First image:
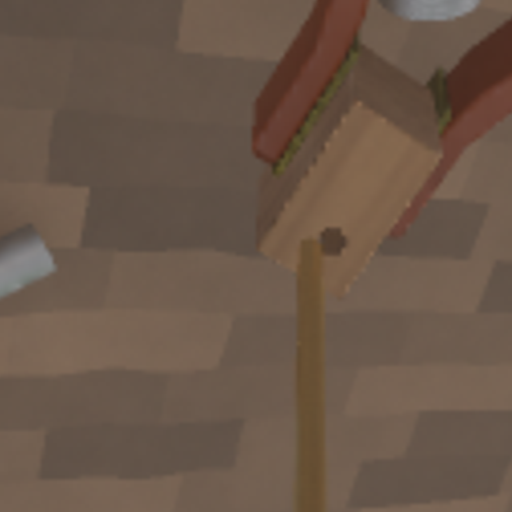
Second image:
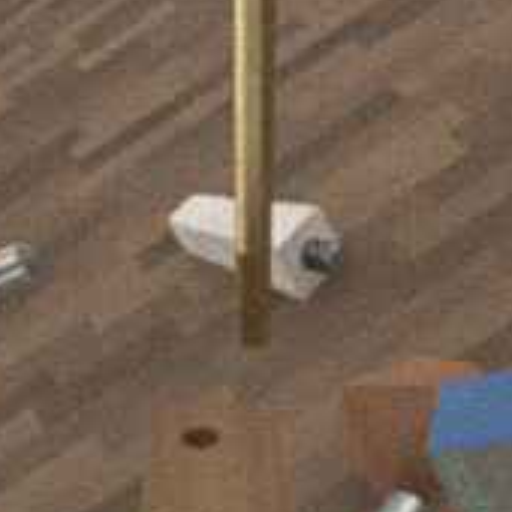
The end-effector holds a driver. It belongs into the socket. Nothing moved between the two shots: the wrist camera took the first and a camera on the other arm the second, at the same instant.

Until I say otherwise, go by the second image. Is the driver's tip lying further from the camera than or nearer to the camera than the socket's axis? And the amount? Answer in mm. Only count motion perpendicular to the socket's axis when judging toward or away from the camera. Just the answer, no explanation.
Nearer, 2.6 mm
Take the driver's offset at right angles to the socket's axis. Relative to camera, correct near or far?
Far
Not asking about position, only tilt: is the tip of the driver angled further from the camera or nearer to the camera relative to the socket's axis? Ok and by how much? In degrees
0 deg
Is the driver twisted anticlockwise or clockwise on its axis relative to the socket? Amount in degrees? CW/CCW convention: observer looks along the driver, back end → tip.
Hard to tell from this view: somewhere between 5 deg anticlockwise and 43 deg anticlockwise. I'd look again from closer, or from another side.
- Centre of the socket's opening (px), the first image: (332, 242)
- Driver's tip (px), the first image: (310, 248)
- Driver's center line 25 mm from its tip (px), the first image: (310, 341)
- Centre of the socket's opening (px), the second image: (201, 436)
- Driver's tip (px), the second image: (252, 342)
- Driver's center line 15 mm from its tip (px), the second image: (254, 195)
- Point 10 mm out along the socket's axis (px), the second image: (199, 353)
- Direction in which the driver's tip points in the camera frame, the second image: [0.00, 0.79, 0.62]
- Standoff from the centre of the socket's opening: 12.7 mm
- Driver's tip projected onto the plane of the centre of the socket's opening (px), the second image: (252, 450)
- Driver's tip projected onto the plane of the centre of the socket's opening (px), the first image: (310, 206)
